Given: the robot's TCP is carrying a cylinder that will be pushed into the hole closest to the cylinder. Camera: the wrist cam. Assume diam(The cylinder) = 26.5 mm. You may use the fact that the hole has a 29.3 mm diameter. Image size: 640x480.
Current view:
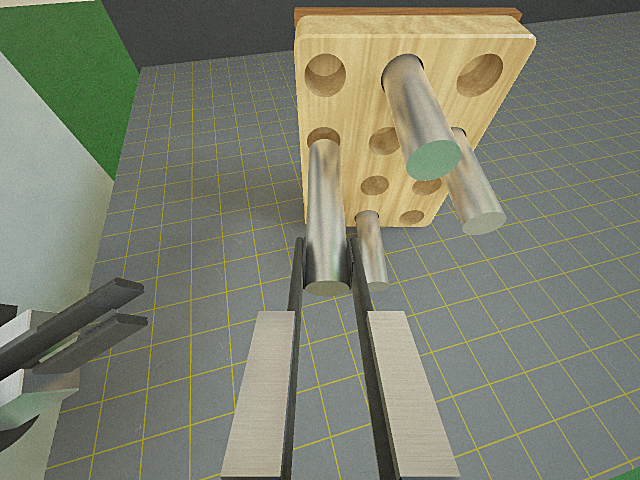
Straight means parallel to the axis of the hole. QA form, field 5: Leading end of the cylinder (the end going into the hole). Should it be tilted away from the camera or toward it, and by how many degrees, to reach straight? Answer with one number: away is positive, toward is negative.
2°
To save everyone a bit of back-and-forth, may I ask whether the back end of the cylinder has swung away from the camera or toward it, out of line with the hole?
Away
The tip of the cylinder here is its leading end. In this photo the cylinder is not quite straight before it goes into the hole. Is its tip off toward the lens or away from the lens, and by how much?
Toward the lens, 2°
